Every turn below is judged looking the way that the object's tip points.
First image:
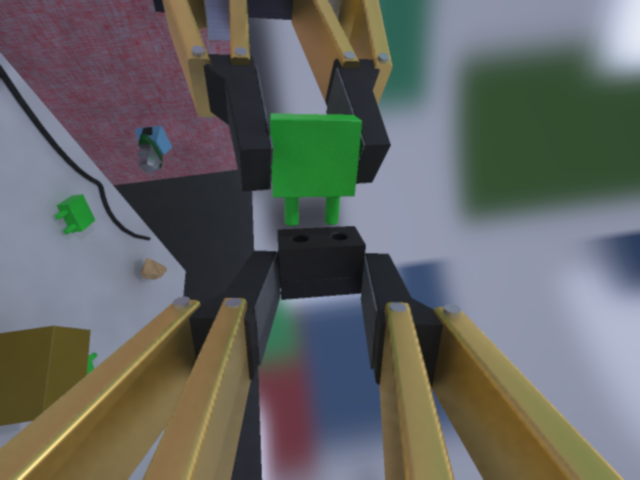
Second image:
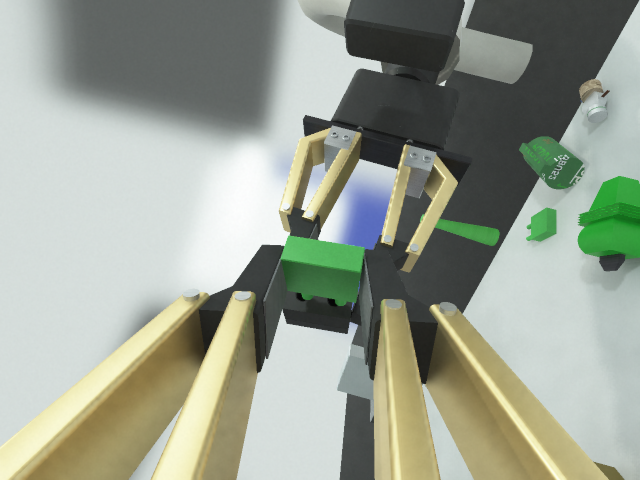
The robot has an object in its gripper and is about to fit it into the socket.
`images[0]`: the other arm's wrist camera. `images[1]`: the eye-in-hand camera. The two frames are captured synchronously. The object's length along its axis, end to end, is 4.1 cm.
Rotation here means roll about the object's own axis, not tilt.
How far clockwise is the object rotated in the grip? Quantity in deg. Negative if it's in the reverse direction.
7.9

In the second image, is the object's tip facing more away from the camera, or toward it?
away
